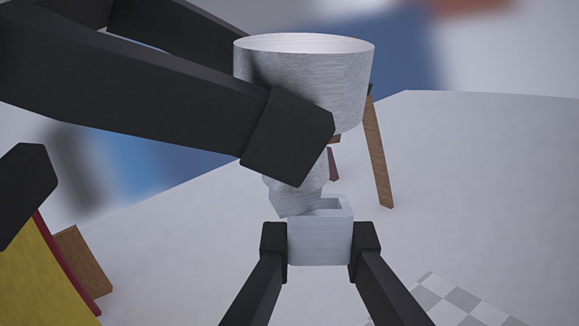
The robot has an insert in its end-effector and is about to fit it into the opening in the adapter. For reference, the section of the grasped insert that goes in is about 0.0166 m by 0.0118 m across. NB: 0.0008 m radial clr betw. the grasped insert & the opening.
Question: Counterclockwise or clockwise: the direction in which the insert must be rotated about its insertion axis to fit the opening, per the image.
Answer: clockwise
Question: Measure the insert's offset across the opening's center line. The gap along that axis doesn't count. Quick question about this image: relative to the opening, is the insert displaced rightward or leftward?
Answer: It's displaced leftward.
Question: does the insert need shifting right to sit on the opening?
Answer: yes
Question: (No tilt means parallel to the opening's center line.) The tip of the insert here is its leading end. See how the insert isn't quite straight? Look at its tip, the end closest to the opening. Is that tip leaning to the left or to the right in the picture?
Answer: Left
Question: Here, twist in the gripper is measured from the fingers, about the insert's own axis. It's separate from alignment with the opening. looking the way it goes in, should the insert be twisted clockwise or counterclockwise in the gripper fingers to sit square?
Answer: clockwise
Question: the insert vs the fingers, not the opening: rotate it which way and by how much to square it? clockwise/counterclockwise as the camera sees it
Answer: clockwise, 25°
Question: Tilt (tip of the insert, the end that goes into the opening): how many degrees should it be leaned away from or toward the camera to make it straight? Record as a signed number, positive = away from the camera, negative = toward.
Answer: -20°
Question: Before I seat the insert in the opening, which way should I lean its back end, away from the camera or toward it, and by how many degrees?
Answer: Away from the camera, by 20 degrees.
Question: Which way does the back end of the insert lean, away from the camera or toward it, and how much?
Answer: Toward the camera, 20 degrees.
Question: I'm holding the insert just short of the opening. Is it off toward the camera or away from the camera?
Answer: It's off toward the camera.
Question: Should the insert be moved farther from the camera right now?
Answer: Yes
